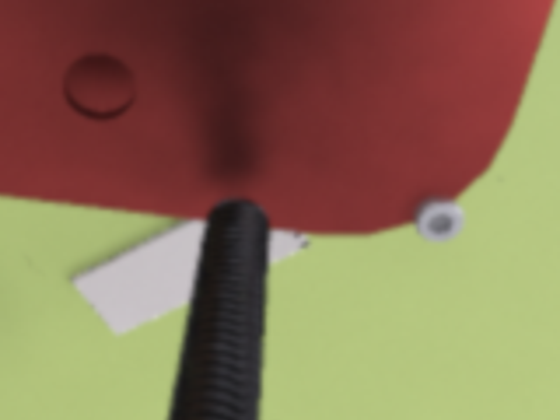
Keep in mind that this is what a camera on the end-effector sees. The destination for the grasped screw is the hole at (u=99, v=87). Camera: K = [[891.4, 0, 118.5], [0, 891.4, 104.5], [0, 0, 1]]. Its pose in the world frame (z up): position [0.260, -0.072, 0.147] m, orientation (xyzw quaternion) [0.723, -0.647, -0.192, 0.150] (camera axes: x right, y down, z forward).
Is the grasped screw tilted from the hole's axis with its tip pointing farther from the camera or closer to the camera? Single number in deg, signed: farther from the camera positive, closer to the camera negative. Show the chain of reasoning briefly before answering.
If it were straight, the grasped screw would be seen about 35° from end-on
It's seen about 30° from end-on
Its back end leans 35 - 30 = 5° closer to the camera, so its tip points farther from the camera
Answer: 5
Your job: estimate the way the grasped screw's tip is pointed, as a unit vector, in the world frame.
[-0.07, -0.11, -0.99]
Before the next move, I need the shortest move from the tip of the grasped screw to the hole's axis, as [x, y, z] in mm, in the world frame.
[12.8, 18.3, 0.0]
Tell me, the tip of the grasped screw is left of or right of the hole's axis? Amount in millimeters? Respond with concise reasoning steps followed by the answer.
Tip at [237, 224], hole at [99, 87]
Gap along the axis ≈ 6.1 mm
Pushed straight in, it lands at [236, 195]
Its miss has a component of 143.8 px right
Scale that way ≈ 8.23 px/mm
Offset = 143.8 / 8.23 = 17.5 mm
Answer: 17.5 mm right
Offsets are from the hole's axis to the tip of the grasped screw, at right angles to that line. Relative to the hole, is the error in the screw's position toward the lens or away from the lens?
Away from the lens
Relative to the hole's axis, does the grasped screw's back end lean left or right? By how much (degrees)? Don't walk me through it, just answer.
6° left
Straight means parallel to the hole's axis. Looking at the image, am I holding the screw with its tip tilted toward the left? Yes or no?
No
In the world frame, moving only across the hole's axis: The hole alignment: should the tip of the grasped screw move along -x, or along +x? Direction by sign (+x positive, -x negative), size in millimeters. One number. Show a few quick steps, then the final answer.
Move right ≈ -17.5 mm, along [0.06, -1.00, 0.00]
Move farther from the camera ≈ -13.9 mm, along [-1.00, -0.06, 0.00]
x: -17.5 × 0.06 + -13.9 × -1.0 = 12.8 mm
Answer: 12.8
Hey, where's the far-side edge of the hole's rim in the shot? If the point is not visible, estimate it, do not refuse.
[98, 120]
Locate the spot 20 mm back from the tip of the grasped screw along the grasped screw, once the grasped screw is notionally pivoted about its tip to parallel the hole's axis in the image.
[244, 342]
